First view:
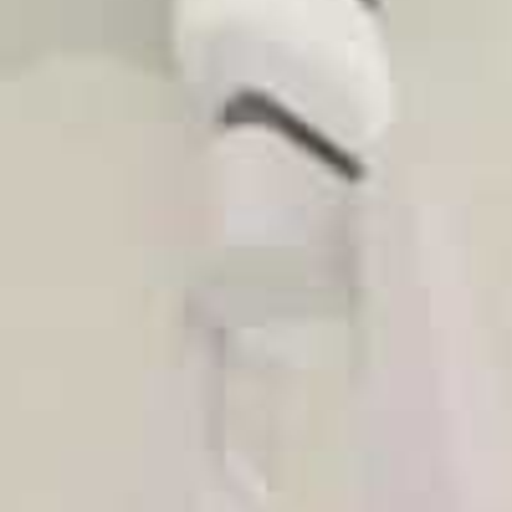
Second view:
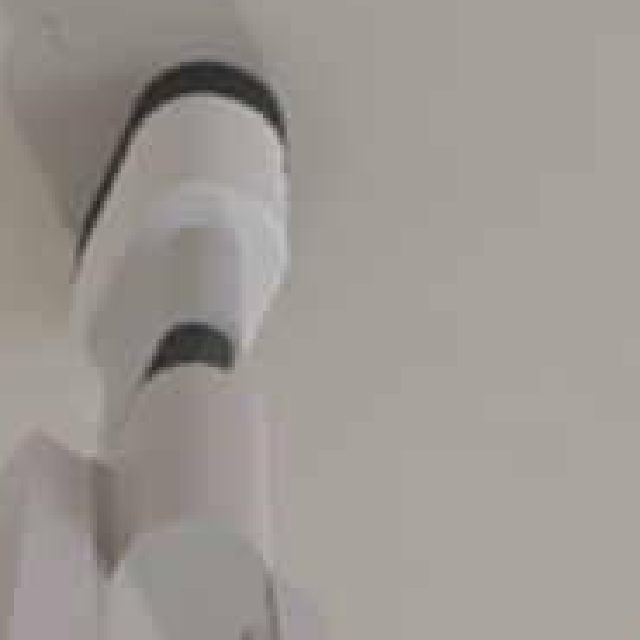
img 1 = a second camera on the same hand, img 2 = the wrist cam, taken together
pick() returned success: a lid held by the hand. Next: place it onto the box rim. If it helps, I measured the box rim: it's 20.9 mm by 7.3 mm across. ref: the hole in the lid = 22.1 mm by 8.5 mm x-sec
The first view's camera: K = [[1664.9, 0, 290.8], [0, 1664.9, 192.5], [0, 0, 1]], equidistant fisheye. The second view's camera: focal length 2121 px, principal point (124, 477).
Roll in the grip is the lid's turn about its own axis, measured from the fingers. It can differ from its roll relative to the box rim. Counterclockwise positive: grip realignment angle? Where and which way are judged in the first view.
-14°

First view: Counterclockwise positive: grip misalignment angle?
+14°
